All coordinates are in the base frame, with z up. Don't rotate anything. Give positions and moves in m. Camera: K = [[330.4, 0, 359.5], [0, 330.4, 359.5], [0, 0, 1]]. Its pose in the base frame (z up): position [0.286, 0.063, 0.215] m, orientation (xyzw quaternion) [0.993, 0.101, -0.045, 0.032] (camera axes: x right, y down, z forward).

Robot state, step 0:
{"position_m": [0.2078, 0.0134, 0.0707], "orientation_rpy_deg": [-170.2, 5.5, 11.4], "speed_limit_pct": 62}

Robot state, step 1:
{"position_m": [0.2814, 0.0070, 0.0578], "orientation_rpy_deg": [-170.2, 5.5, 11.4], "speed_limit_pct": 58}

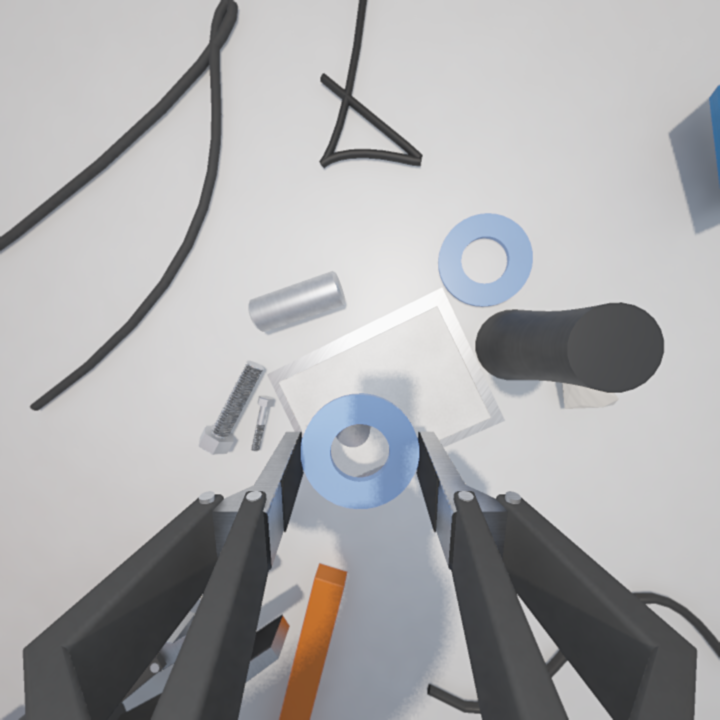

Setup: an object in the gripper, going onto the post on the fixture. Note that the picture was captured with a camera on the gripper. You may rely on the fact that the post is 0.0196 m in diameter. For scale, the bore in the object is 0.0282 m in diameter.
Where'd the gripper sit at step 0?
[0.2078, 0.0134, 0.0707]
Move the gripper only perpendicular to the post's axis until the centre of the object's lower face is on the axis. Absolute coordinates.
[0.2746, 0.0102, 0.0578]
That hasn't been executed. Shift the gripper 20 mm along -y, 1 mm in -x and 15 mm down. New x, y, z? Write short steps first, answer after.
Now at [0.2814, 0.0070, 0.0578]
Move by [-0.0010, -0.0200, -0.0150]
x: 0.2814 - 0.0010 = 0.2804
y: 0.0070 - 0.0200 = -0.0130
z: 0.0578 - 0.0150 = 0.0428
Final answer: [0.2804, -0.0130, 0.0428]
